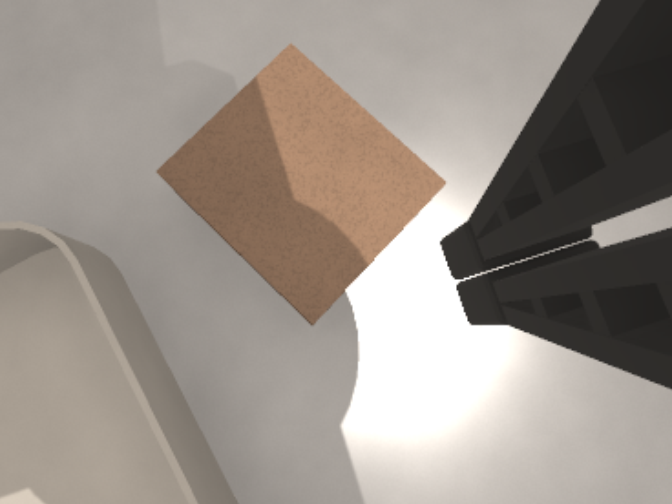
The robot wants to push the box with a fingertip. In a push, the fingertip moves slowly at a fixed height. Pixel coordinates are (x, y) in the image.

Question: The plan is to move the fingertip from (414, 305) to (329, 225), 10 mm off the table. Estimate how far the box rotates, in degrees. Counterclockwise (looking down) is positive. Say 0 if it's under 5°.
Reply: 0
